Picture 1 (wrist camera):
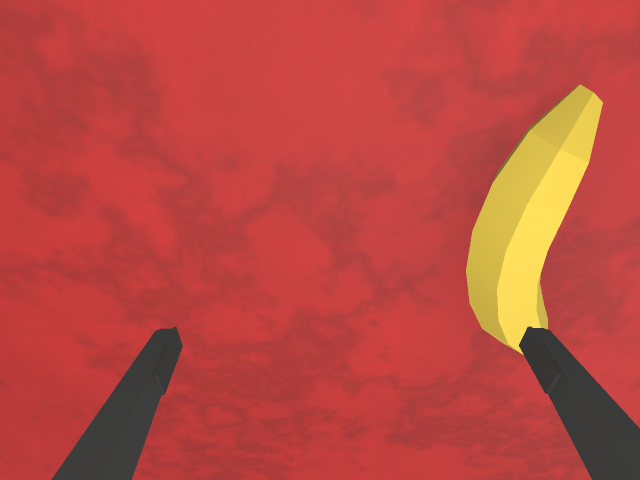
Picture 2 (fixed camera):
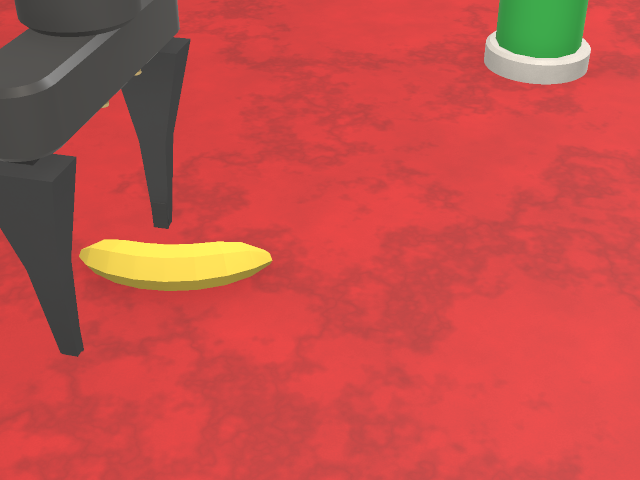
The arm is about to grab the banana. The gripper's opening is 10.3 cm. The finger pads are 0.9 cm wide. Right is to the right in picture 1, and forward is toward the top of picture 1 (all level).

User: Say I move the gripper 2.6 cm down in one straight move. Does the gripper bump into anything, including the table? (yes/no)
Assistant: yes

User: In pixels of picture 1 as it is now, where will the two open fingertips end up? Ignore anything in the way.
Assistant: (202, 278) and (489, 278)

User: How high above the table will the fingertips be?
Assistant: 1.8 cm

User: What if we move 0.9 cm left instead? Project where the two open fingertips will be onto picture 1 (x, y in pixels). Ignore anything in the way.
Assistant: (148, 336) and (491, 335)
